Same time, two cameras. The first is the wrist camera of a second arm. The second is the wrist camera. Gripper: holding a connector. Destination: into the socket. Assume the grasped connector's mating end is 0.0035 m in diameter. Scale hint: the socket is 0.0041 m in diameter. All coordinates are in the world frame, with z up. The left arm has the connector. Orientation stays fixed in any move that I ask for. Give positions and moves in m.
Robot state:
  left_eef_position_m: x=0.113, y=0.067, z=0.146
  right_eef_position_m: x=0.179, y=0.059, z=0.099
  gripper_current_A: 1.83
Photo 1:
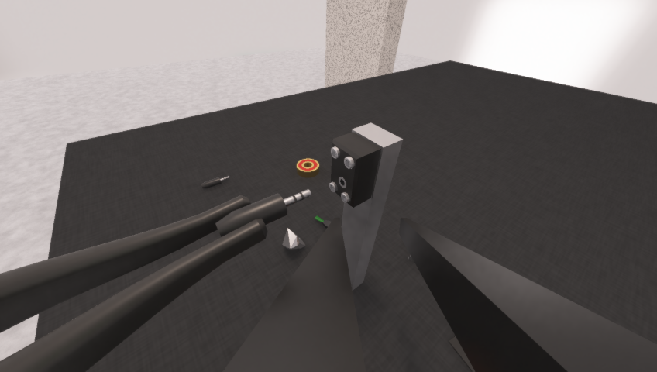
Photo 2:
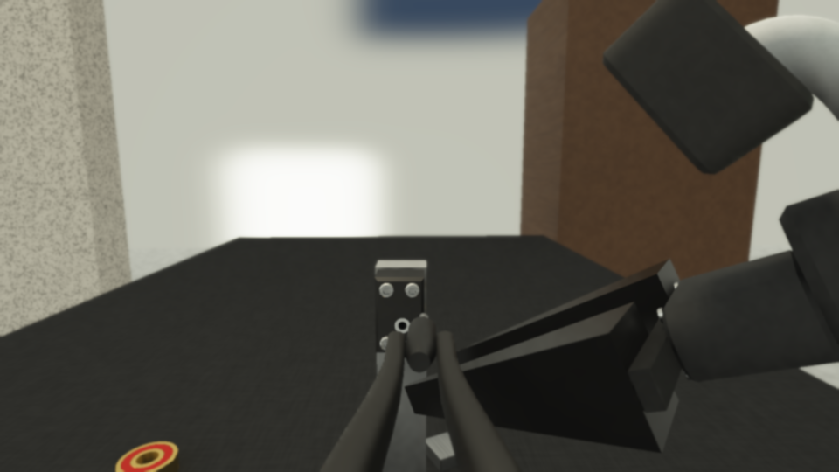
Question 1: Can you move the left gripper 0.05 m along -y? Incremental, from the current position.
x=0.000, y=-0.050, z=0.000
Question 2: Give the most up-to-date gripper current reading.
1.83 A
